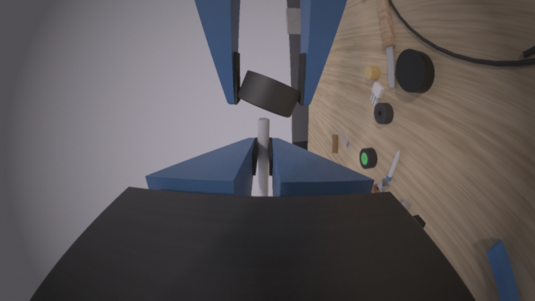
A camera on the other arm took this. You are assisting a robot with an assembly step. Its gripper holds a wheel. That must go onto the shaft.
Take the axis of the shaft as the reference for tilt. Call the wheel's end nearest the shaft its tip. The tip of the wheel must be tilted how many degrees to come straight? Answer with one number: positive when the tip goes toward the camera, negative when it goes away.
-7°

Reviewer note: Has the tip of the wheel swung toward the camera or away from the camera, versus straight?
The tip has swung 7° toward the camera.

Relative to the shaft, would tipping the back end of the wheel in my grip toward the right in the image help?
No

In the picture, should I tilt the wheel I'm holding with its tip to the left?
No

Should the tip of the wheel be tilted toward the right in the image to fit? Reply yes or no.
yes
